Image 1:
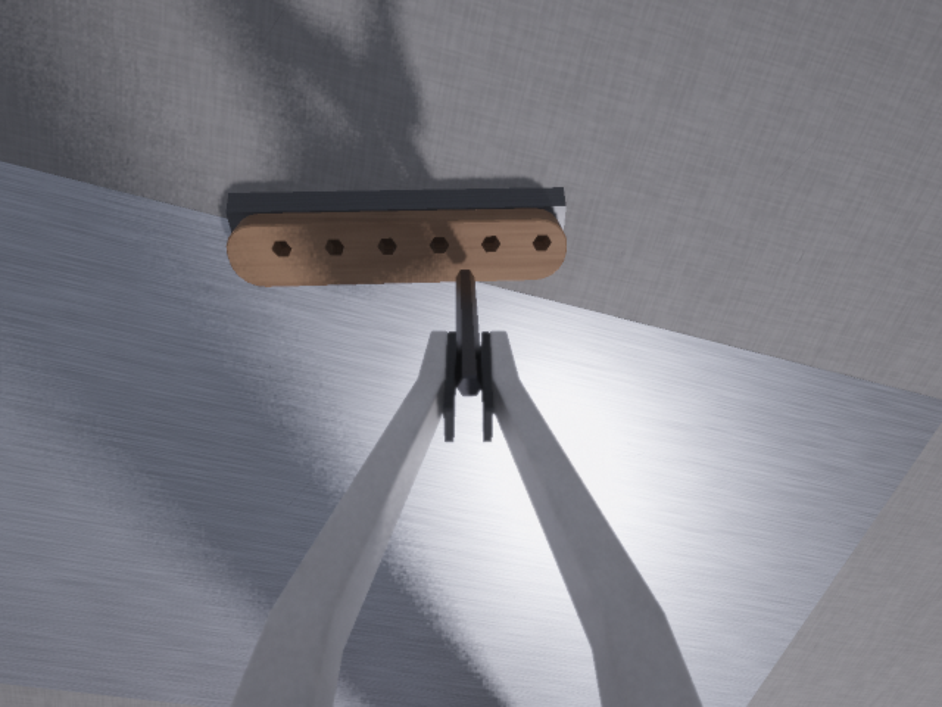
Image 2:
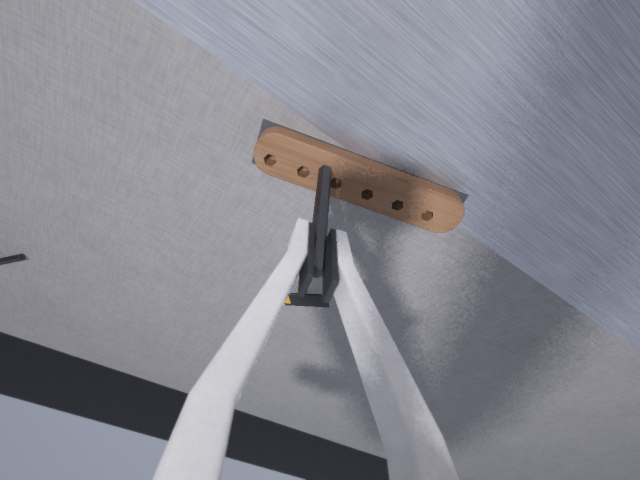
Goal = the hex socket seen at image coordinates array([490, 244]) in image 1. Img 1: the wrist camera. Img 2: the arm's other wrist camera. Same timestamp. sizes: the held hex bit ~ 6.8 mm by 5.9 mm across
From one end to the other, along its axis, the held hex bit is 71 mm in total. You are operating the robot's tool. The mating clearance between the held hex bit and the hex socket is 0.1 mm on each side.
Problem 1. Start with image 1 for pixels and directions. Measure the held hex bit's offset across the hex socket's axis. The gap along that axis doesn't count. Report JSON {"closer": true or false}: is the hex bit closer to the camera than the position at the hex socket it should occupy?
{"closer": false}
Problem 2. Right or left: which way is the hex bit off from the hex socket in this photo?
It's off to the left.
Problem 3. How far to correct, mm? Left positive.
-10.9 mm
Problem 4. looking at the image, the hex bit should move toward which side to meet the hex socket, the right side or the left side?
the right side
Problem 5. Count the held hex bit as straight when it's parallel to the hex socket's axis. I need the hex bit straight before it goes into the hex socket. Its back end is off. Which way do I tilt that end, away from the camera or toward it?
Away from the camera.
